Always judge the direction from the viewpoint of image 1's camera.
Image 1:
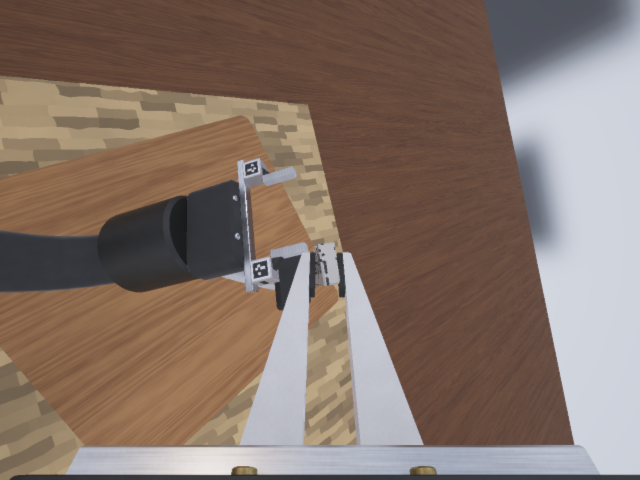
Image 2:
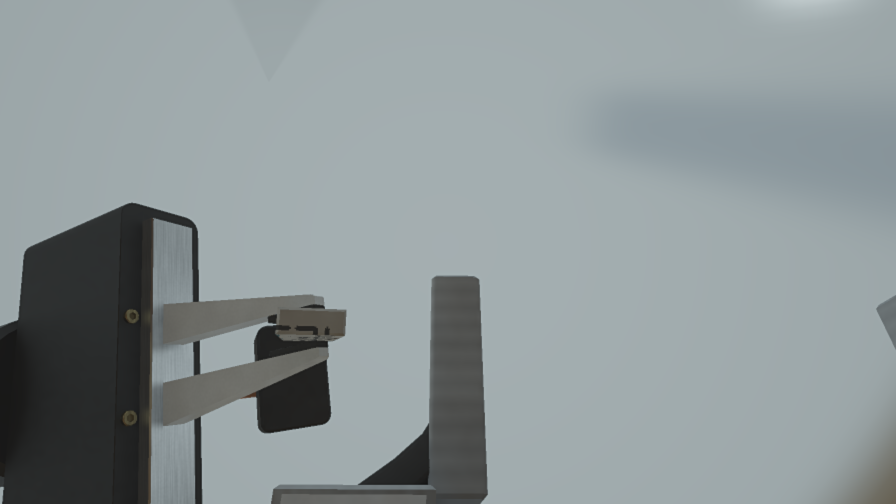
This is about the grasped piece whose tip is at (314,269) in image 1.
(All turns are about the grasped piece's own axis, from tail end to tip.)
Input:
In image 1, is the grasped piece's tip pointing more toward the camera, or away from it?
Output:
away

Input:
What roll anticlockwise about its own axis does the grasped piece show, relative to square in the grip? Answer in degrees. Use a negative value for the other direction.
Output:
+8
